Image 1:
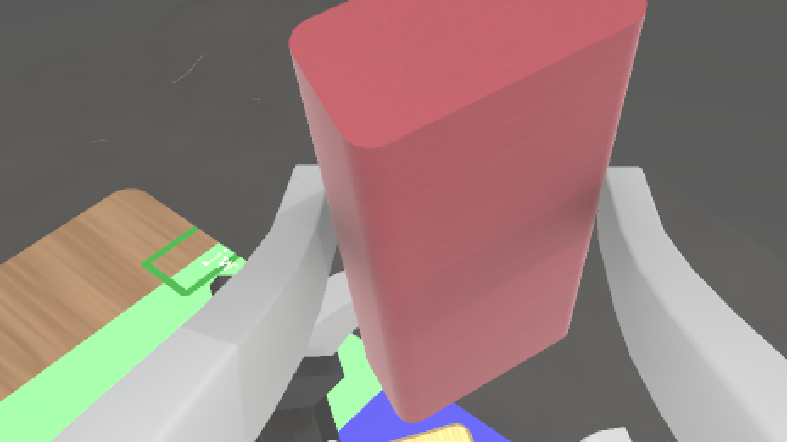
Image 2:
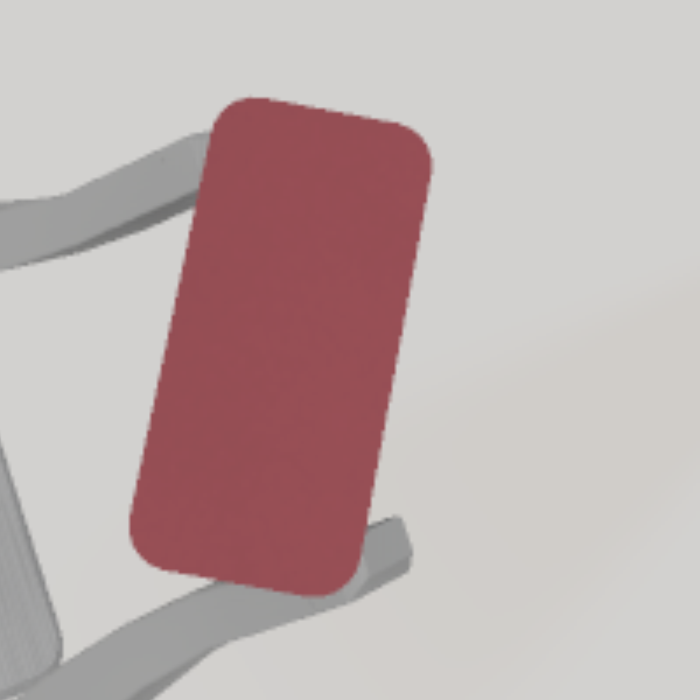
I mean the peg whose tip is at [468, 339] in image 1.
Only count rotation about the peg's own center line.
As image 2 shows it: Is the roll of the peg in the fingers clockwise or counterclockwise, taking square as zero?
Clockwise
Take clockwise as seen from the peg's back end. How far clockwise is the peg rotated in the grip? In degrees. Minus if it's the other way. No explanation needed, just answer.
-31
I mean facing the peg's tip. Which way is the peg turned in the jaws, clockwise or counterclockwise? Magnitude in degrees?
31° clockwise
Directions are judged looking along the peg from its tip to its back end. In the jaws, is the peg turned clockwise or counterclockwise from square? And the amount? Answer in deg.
31° clockwise
